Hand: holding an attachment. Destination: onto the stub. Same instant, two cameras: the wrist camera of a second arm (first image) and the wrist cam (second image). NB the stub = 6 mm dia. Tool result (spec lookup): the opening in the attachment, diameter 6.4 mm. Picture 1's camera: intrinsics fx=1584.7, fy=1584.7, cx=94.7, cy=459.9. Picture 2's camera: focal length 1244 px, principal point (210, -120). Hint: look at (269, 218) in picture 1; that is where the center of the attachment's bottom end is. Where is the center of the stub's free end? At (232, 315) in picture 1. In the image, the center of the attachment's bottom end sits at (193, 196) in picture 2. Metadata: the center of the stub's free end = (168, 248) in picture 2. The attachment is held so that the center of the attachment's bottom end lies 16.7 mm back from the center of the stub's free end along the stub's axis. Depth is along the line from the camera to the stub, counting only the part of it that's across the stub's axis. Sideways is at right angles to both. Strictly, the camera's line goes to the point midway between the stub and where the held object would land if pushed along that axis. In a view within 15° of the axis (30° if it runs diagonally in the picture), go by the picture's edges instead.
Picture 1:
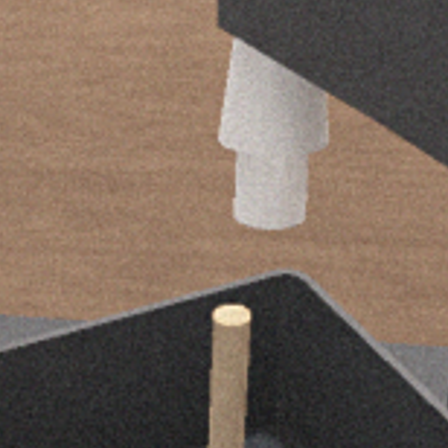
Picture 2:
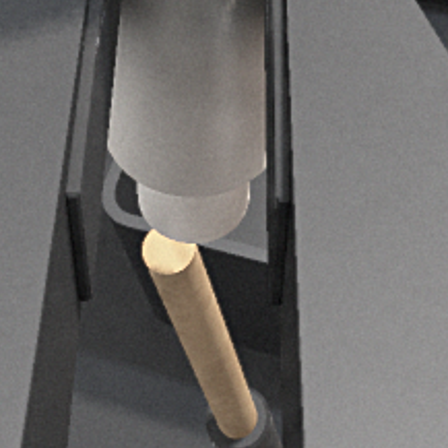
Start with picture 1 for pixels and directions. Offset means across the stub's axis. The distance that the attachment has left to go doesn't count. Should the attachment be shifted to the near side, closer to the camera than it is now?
Yes
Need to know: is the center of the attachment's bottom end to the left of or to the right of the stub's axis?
right
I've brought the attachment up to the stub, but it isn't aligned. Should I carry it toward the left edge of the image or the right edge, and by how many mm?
The left edge, 5.0 mm
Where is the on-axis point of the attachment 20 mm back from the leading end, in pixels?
(276, 90)
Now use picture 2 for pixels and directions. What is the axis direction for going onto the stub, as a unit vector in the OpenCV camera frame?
[0.14, 0.63, 0.76]
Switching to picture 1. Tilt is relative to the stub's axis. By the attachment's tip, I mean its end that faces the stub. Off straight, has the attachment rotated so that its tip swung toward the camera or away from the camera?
Toward the camera
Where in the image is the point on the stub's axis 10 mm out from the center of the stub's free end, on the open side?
(234, 262)
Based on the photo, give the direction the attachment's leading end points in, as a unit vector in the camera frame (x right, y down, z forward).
[0.00, 0.88, 0.47]
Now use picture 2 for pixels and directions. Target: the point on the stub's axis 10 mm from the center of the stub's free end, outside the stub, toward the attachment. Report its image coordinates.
(153, 209)
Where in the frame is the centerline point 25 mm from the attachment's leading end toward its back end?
(193, 30)
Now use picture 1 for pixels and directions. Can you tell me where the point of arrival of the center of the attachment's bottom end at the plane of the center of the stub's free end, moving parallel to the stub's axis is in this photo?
(263, 307)
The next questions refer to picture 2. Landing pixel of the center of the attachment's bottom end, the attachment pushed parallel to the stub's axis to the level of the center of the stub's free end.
(216, 263)
